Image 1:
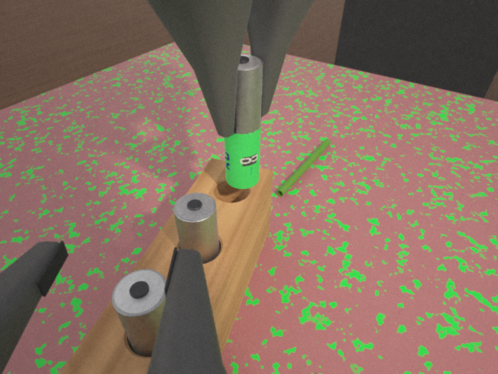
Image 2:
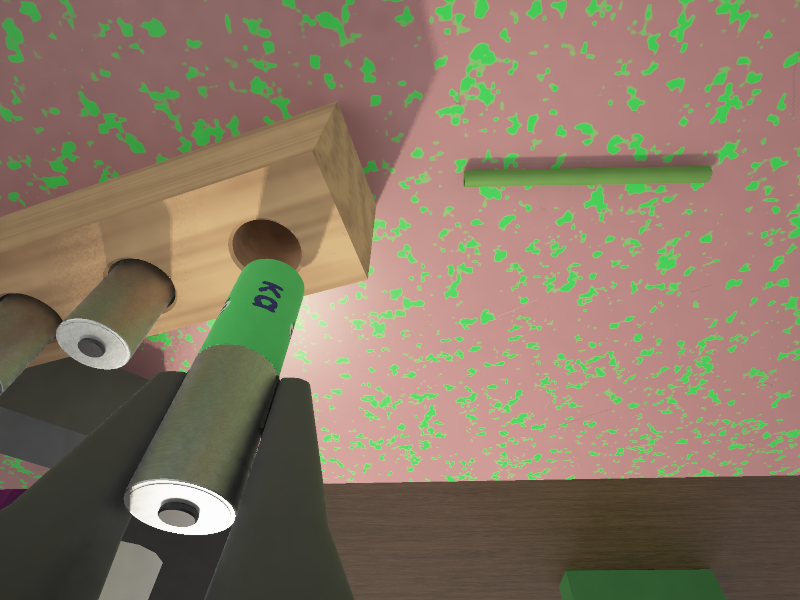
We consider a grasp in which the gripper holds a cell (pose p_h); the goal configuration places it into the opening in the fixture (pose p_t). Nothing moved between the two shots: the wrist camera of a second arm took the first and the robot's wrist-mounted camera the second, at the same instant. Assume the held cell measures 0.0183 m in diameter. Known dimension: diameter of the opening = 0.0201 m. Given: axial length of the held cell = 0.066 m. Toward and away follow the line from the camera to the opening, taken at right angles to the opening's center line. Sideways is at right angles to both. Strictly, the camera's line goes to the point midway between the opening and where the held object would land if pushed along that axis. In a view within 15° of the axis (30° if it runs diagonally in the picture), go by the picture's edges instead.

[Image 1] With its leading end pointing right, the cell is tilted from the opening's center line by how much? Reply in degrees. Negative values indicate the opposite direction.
0
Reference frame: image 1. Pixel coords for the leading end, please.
(242, 178)
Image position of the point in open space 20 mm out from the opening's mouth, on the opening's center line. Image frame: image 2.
(247, 292)
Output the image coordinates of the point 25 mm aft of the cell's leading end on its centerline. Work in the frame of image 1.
(242, 140)
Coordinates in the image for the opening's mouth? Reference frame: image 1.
(231, 189)
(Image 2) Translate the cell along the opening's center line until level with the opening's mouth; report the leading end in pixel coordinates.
(279, 268)
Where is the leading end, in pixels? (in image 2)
(272, 285)
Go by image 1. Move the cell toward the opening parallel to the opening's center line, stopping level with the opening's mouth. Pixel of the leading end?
(242, 190)
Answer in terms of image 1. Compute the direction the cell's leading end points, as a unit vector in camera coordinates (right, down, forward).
[-0.01, 0.76, 0.65]
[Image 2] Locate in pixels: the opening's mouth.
(266, 251)
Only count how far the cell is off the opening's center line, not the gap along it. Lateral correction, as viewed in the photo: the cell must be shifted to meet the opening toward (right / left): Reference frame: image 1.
Left
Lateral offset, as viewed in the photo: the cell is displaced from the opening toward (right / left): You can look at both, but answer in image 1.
Right
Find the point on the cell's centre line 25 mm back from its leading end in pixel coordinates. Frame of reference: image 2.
(247, 345)
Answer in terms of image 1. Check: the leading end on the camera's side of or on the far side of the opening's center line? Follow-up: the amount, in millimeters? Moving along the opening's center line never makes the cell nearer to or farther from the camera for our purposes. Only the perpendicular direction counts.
1.2 mm to the camera's side
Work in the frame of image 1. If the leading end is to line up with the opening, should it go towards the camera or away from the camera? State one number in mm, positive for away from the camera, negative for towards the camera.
1.2
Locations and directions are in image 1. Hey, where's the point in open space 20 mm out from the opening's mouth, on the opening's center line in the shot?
(230, 161)
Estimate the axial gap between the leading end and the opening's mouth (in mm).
8.9
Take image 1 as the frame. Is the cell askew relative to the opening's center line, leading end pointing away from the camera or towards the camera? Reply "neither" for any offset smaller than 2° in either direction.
neither
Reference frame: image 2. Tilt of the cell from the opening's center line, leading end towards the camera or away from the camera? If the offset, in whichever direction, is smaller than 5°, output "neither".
neither
